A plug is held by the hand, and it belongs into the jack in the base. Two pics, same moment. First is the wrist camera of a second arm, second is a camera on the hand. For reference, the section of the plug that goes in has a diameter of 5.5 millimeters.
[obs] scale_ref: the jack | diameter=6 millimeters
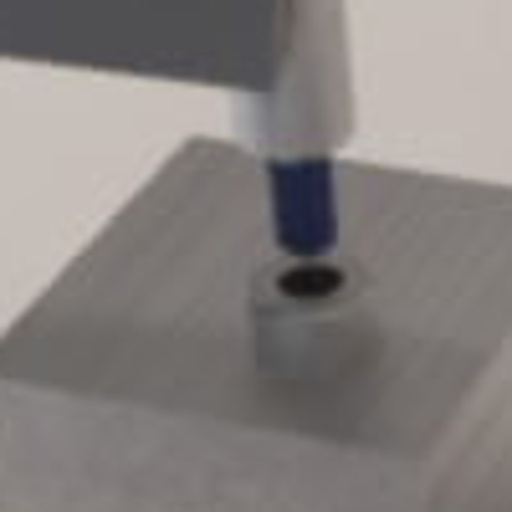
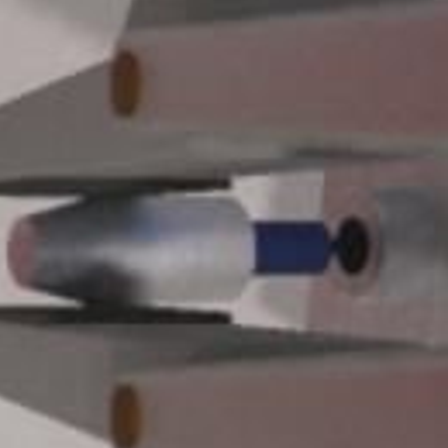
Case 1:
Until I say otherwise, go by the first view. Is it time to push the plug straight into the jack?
Yes. It's lined up and straight, so push it straight in.
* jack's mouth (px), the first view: (310, 281)
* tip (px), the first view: (307, 246)
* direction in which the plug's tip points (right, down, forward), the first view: [0.02, 0.74, 0.67]
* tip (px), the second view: (323, 247)
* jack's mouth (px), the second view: (352, 245)
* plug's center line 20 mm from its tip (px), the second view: (144, 250)
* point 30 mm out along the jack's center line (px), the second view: (82, 250)
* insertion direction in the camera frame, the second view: [0.94, -0.01, 0.33]
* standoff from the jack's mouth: 3.4 mm
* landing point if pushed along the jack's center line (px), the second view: (352, 247)
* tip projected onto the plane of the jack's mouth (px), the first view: (311, 280)
